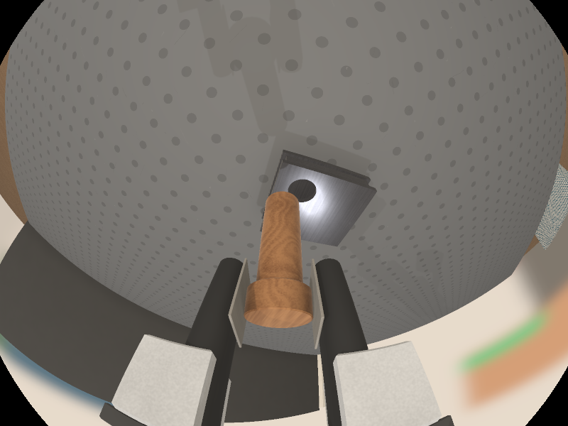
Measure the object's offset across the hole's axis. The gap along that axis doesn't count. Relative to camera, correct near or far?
Far
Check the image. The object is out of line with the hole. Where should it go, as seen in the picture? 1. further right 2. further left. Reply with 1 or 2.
1
